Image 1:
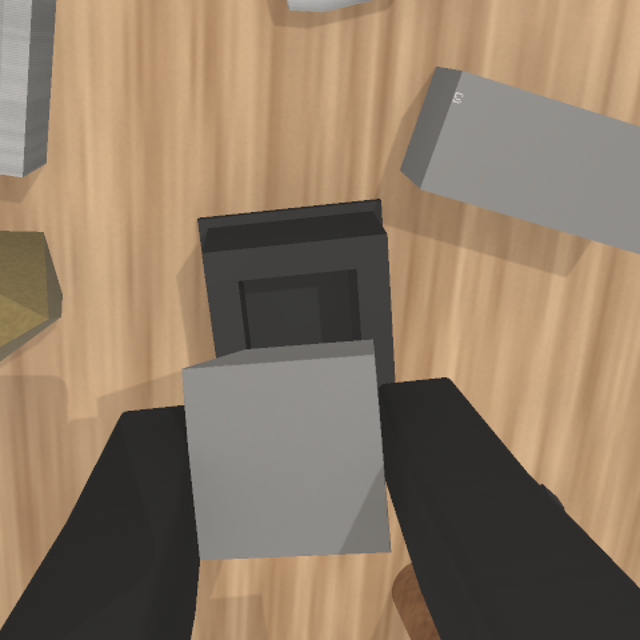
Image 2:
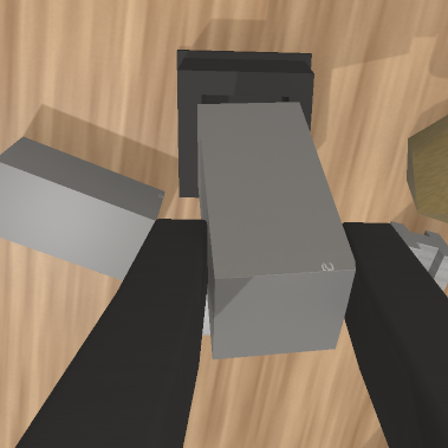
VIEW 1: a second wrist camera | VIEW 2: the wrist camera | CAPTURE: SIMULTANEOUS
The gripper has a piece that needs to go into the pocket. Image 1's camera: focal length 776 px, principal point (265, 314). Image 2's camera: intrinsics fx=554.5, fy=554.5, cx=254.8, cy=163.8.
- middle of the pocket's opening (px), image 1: (302, 330)
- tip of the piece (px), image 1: (314, 408)
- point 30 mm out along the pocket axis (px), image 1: (313, 398)
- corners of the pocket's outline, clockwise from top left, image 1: (237, 281), (356, 268), (364, 377), (251, 388)
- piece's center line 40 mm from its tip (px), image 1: (289, 450)
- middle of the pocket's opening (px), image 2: (244, 137)
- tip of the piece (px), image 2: (246, 143)
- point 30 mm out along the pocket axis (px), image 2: (247, 178)
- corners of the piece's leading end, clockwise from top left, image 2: (197, 104), (299, 101), (289, 178), (197, 181)
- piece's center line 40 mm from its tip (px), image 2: (275, 289)
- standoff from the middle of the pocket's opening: 23 mm
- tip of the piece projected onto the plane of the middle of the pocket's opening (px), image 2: (244, 117)
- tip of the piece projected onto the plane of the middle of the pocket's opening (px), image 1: (306, 356)
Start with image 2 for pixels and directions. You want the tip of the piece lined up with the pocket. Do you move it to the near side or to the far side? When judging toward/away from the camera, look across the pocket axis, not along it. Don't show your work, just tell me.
far side
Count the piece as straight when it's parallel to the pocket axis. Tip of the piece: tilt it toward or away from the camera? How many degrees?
Away, 21°
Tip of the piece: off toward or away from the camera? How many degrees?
Toward, 21°
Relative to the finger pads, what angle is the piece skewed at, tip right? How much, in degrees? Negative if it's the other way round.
-7
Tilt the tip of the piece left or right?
Right
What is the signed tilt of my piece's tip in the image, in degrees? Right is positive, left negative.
-4°
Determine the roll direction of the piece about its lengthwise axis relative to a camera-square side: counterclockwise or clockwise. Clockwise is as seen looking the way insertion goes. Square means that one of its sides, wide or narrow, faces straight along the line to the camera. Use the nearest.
clockwise
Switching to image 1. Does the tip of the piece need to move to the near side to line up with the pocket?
yes
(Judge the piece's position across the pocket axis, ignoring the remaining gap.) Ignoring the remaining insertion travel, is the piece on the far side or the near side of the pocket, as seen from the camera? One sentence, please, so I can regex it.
It is on the far side.
